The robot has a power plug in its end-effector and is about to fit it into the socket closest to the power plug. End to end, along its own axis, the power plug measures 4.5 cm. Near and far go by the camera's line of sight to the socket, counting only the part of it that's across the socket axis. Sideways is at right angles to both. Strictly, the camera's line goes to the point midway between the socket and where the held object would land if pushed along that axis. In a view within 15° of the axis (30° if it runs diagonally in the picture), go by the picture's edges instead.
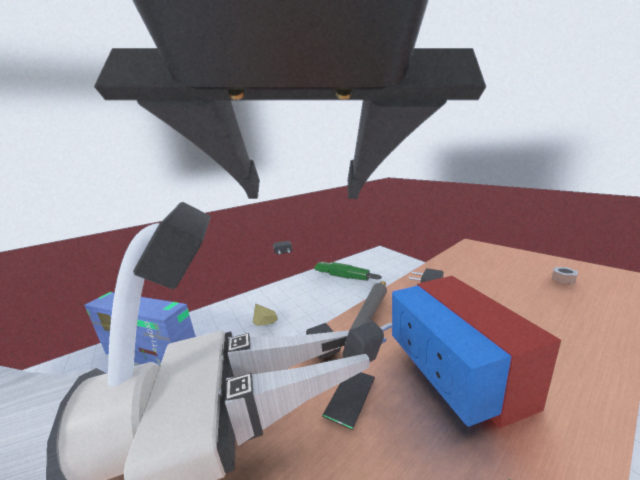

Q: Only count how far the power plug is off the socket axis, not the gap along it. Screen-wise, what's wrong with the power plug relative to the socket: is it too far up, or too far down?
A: It's too far up on the screen.
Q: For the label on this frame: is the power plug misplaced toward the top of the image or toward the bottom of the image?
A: Top
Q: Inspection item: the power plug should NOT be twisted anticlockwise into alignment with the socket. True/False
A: False
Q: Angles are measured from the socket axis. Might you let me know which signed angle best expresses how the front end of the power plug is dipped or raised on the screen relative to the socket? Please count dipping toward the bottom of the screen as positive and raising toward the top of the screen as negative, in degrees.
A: -9°
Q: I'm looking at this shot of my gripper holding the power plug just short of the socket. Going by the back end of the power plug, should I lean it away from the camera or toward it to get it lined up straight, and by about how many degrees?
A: Away from the camera, 18°
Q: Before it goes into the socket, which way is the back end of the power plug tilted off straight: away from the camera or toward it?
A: The back end is tilted 18° toward the camera.
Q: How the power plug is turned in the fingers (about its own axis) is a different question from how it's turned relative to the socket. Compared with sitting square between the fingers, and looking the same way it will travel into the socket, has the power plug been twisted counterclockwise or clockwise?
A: clockwise
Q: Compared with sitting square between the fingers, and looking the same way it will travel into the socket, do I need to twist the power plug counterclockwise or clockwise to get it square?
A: counterclockwise
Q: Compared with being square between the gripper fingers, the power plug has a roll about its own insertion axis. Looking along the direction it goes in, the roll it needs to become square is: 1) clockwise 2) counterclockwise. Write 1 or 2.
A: 2
